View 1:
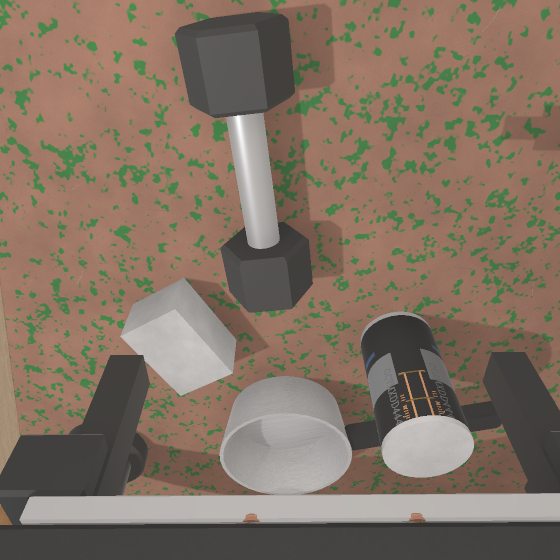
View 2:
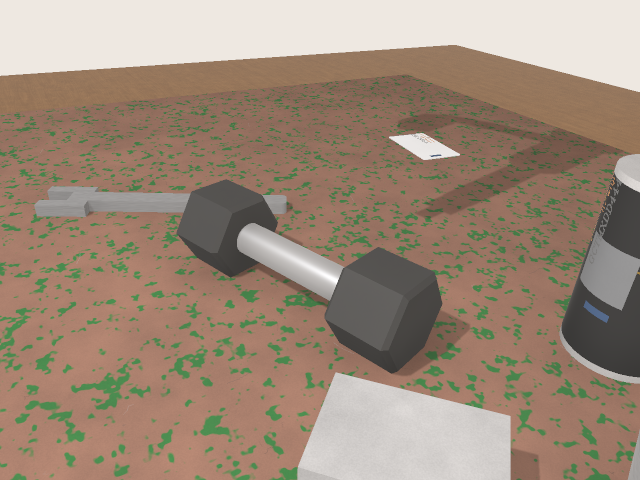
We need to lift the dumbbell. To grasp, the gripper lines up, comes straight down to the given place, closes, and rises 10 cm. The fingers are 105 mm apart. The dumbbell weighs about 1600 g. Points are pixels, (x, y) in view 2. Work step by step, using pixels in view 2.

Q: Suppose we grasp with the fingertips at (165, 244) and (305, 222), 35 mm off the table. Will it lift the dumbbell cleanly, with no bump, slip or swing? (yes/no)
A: Way in: clear.
The fingers overlap it by 23 mm from their tips.
They meet a corner or a slope.
That's too steep for friction to hold.
Answer: no
